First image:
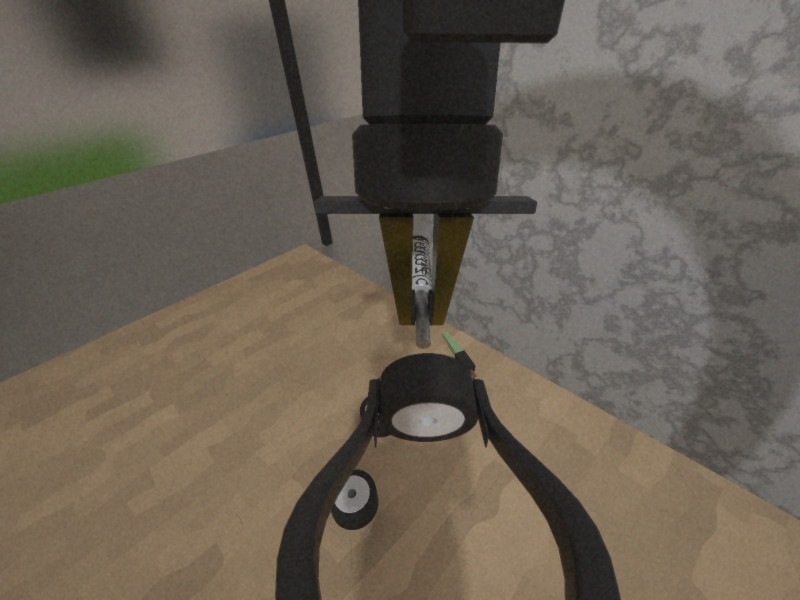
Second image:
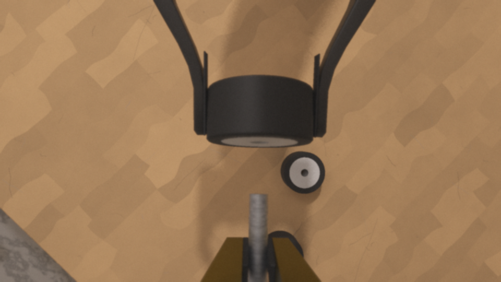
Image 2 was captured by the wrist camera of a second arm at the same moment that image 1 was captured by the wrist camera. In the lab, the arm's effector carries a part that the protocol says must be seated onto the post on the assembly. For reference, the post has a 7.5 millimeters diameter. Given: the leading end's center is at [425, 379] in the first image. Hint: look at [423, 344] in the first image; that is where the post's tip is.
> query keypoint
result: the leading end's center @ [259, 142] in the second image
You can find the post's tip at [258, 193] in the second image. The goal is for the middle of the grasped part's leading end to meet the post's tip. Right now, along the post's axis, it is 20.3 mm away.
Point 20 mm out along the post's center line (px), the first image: [425, 378]
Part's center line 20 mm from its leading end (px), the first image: [427, 419]
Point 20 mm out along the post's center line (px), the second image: [259, 143]
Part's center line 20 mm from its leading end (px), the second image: [260, 93]
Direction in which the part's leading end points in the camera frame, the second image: [-0.02, 0.99, -0.13]
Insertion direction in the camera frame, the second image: [-0.02, 0.99, -0.13]
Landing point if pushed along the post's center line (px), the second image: [258, 193]
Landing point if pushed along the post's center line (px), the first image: [423, 344]
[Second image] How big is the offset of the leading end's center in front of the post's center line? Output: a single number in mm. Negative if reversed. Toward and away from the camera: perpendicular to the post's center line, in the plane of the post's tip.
0
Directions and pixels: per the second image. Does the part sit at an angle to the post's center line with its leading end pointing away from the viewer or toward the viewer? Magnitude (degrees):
0°
